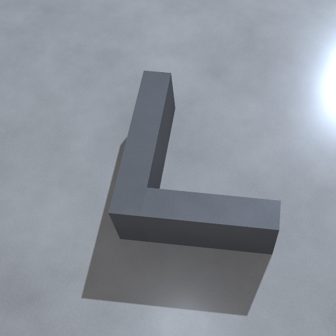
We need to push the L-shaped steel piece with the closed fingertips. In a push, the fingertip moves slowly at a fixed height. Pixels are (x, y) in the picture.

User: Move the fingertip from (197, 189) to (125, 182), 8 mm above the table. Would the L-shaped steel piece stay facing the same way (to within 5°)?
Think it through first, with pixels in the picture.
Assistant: In the picture, it goes mostly left.
The center of mass is at (172, 180). Projected to the push's height, it's at (173, 188).
The push's line passes through the center of mass.
Pushing left, through the center of mass, slides it with almost no turn.
Answer: Yes
